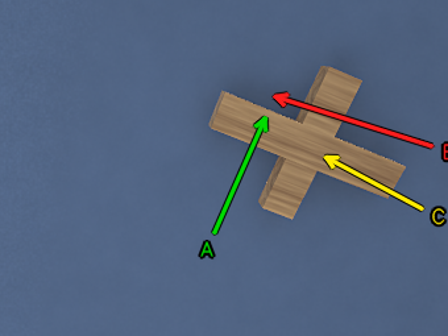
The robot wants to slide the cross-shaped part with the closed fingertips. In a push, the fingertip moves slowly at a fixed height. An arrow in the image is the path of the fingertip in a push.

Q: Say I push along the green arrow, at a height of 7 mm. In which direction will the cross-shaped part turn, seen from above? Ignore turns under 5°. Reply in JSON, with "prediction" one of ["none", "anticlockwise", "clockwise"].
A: {"prediction": "clockwise"}
